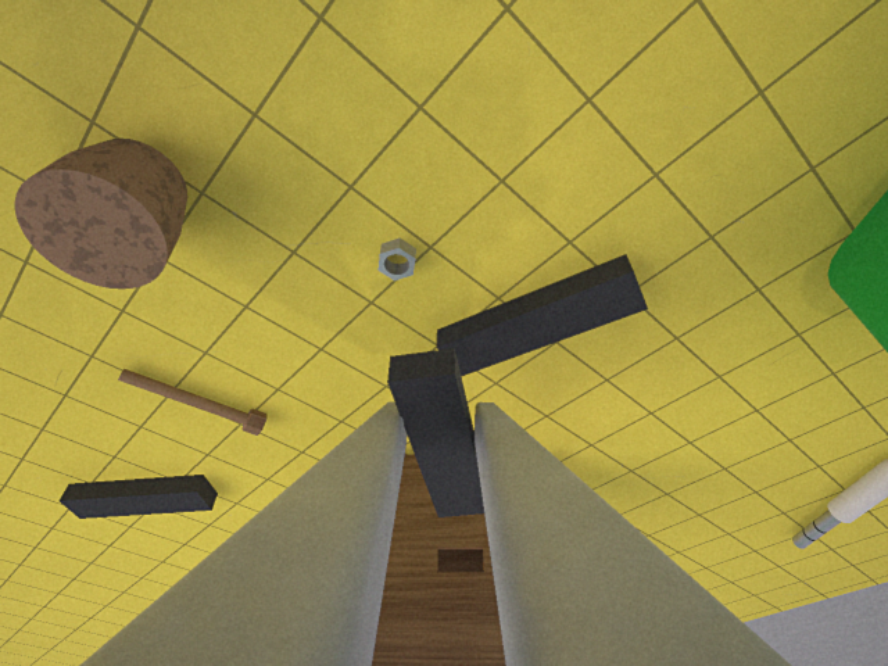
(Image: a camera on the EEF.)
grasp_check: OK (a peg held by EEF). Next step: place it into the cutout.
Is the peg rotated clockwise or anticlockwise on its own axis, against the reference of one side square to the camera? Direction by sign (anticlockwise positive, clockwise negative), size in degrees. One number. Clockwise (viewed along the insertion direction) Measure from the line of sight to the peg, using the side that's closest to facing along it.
-14
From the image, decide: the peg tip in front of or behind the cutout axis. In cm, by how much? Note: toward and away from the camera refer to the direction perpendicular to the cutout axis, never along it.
0.3 cm behind
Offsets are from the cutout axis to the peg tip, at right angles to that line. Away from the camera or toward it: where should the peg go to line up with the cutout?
Toward it
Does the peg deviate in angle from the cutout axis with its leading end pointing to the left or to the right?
Right
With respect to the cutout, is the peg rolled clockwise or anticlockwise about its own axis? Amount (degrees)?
0°
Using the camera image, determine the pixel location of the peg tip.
[463, 502]
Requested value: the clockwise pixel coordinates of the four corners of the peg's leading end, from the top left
[438, 492], [488, 488], [489, 513], [438, 517]
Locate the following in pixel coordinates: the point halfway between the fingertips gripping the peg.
[440, 421]
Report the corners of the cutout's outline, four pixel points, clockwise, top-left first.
[437, 547], [483, 547], [484, 572], [437, 572]
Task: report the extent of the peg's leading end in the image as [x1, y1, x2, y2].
[438, 488, 489, 517]
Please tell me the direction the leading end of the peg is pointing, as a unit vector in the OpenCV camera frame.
[0.18, 0.74, 0.65]
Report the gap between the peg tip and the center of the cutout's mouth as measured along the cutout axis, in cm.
3.1
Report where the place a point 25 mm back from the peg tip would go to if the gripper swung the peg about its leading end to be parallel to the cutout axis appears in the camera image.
[466, 454]
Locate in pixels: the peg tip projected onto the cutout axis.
[463, 512]
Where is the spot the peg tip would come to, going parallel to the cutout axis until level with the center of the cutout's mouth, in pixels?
[460, 550]
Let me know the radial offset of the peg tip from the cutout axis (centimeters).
0.3
